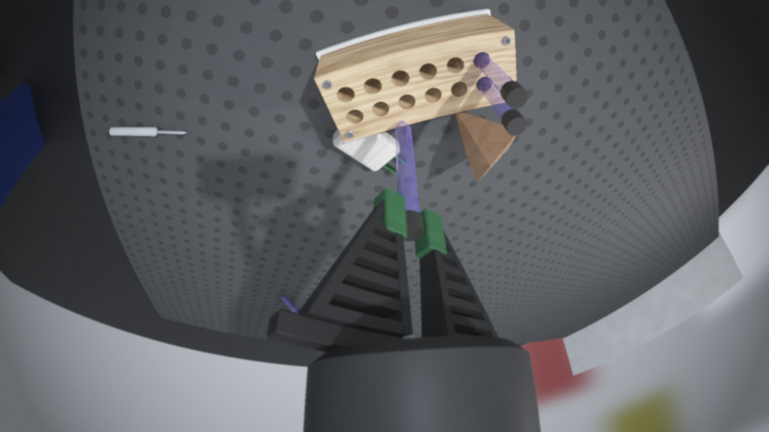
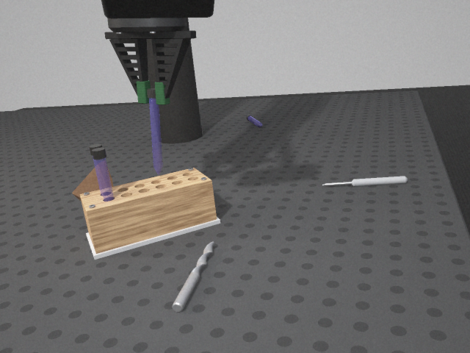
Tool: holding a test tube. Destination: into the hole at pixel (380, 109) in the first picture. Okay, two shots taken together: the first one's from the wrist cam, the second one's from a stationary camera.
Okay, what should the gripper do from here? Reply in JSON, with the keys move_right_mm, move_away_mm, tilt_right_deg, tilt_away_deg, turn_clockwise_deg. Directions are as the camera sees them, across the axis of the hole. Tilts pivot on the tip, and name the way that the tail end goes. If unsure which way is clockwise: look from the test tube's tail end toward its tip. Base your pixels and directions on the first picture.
{"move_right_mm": -10.5, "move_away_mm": -9.5, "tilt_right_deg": 5, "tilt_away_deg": 2, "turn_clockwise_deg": 0}
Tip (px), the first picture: (402, 122)
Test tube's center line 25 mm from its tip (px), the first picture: (404, 147)
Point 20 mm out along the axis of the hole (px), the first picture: (383, 128)
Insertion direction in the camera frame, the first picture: [-0.09, -0.77, 0.63]
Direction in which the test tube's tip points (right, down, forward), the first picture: [0.01, -0.76, 0.65]
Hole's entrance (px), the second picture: (172, 178)
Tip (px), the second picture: (158, 174)
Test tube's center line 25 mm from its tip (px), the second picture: (156, 148)
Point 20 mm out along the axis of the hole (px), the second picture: (169, 157)
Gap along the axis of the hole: 3.4 mm
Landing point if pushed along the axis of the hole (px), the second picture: (159, 177)
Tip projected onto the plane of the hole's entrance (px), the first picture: (401, 119)
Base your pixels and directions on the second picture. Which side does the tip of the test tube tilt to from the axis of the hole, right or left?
Left
